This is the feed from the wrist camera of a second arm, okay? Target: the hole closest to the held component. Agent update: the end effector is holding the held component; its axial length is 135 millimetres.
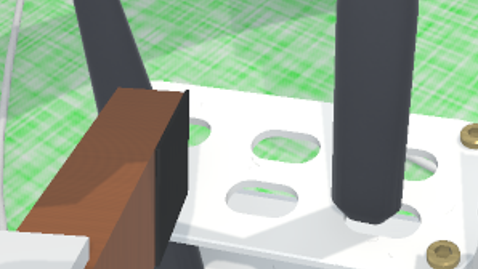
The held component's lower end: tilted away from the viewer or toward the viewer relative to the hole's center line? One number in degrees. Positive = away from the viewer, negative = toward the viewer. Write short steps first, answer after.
Lower end at (365, 214)
30 mm back along its center line: (372, 94)
If it were straight, that would be at (354, 97)
The difference has a component of 2.4 px away from the viewer
At about 3.8 px/mm, that's 2.4 / 3.8 = 0.6 mm
Its tail end leans asin(0.6 / 30) = 1° that way, so its lower end points toward the viewer
Answer: -1

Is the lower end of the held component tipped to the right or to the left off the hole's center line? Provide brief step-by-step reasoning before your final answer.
Lower end at (365, 214)
30 mm back along its center line: (372, 94)
If it were straight, that would be at (354, 97)
The difference has a component of 18.3 px to the right
At about 5.79 px/mm, that's 18.3 / 5.79 = 3.2 mm
Its tail end leans asin(3.2 / 30) = 6° that way, so its lower end points to the left
Answer: Left

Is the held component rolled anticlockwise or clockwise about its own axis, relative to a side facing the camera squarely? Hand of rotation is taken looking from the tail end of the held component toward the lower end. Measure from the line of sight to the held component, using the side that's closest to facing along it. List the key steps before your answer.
Across its lower end, its midline runs from (345, 210) to (386, 218)
Square to the camera, that would run from (344, 212) to (386, 215)
So it's rolled about 11° clockwise
Answer: Clockwise

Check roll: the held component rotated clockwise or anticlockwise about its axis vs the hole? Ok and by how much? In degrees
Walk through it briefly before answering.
Across its lower end, its midline runs from (345, 210) to (386, 218)
Matched to the hole, that would run from (345, 209) to (385, 218)
So it's rolled about 2° anticlockwise
Answer: Anticlockwise, 2°

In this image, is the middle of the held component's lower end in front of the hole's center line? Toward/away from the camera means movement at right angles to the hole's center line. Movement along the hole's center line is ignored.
No

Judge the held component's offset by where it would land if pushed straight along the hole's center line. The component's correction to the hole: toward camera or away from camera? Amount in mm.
Toward camera, 0.8 mm.

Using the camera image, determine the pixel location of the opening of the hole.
(382, 218)

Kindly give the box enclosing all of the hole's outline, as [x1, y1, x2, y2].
[344, 198, 421, 238]

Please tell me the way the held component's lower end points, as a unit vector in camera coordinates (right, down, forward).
[0.00, 0.76, 0.64]

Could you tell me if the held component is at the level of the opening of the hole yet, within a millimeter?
Yes

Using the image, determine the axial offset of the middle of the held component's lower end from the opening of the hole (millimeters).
0.6 mm

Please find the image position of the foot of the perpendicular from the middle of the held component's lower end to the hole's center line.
(382, 216)

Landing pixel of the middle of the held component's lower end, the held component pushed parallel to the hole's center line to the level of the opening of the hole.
(365, 216)

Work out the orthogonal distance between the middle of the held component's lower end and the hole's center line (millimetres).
3.2 mm
